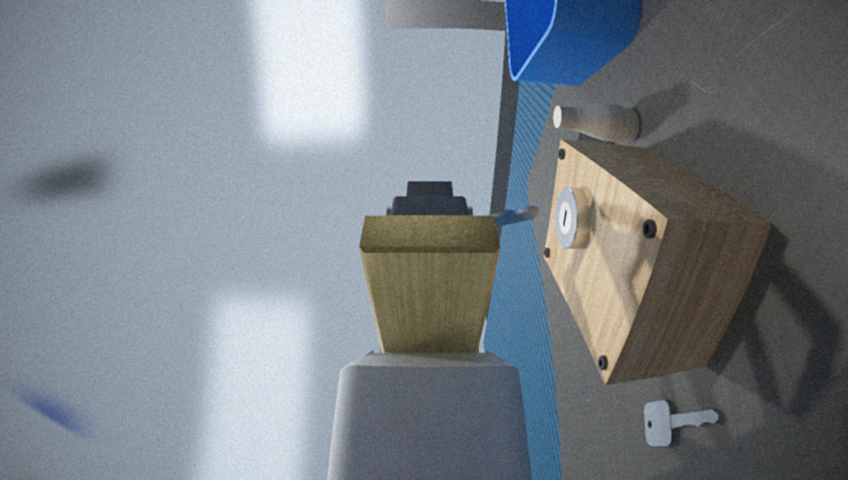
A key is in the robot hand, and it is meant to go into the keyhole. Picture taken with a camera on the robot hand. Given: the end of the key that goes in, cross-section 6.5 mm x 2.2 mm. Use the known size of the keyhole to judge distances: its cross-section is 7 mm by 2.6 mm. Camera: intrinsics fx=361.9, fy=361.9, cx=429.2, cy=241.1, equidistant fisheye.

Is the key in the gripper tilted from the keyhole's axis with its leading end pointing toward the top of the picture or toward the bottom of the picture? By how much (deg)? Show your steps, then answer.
Leading end at (538, 209)
10 mm back along its center line: (513, 215)
If it were straight, that would be at (513, 209)
The difference has a component of 5.7 px toward the bottom of the picture
At about 2.65 px/mm, that's 5.7 / 2.65 = 2.2 mm
Its tail end leans asin(2.2 / 10) = 13° that way, so its leading end points toward the top of the picture
So: Up, 13°
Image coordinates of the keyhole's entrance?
(565, 218)
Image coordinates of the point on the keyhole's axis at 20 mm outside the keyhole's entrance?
(516, 217)
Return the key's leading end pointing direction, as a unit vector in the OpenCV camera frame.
[0.97, -0.21, -0.09]
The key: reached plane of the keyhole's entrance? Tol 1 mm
No
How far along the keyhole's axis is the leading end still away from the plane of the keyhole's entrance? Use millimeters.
11.8 mm
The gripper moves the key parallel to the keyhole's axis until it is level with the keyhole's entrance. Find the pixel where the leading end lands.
(566, 210)
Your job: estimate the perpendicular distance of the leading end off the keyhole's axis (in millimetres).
3.5 mm
